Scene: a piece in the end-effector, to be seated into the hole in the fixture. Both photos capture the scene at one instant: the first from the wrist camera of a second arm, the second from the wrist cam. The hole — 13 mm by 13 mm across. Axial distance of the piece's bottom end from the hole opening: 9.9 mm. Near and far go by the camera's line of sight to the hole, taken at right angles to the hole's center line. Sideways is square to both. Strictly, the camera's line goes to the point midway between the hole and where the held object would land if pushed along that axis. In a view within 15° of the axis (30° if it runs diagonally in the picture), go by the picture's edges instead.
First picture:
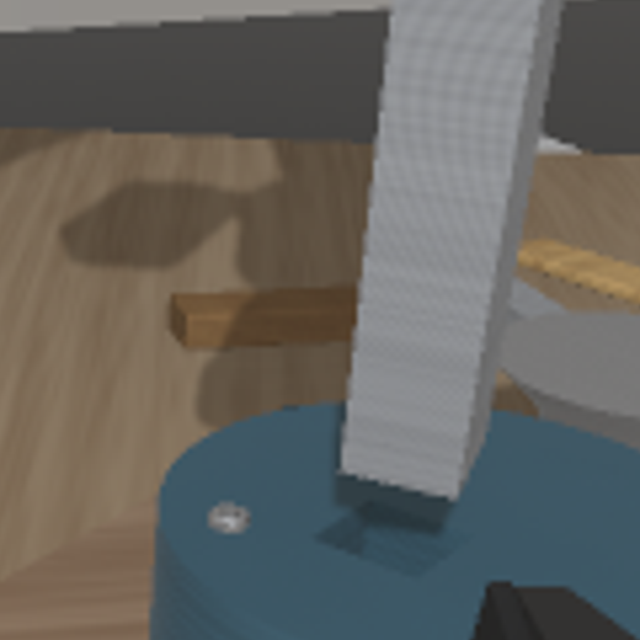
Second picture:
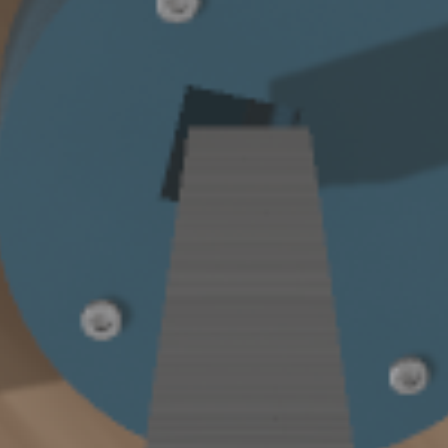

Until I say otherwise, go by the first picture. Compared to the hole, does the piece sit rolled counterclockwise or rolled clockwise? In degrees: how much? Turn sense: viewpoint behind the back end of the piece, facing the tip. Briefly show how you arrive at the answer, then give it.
Across its tip, its midline runs from (357, 443) to (471, 469)
Matched to the hole, that would run from (363, 436) to (466, 476)
So it's rolled about 14° counterclockwise
Answer: 14° counterclockwise

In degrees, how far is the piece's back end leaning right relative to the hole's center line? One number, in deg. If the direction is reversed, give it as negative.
-1

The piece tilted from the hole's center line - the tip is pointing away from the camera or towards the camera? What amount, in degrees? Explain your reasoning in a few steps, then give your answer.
If it were straight, the piece would be seen about 65° from end-on
It's seen about 57° from end-on
Its back end leans 65 - 57 = 8° towards the camera, so its tip points away from the camera
Answer: 8° away

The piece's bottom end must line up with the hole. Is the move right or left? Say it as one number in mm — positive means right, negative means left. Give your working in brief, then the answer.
Tip at (413, 455), hole at (393, 537)
Gap along the axis ≈ 9.9 mm
Pushed straight in, it lands at (400, 536)
Its miss has a component of 7.6 px right
Scale that way ≈ 9.3 px/mm
Offset = 7.6 / 9.3 = 0.8 mm
Answer: -0.8

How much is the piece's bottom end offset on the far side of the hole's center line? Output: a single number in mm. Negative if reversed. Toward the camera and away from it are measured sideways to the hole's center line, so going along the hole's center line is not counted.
+0.5
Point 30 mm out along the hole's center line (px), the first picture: (432, 278)
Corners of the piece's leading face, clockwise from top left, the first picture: (373, 415), (485, 440), (456, 499), (339, 471)
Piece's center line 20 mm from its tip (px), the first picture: (437, 289)
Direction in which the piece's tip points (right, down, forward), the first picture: [0.04, 0.81, 0.59]
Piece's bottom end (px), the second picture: (249, 184)
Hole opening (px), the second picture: (230, 154)
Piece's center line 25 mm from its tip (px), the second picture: (249, 266)
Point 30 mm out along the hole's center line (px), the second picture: (271, 236)
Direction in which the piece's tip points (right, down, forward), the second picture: [0.00, -0.29, 0.96]
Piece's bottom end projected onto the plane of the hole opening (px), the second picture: (236, 159)
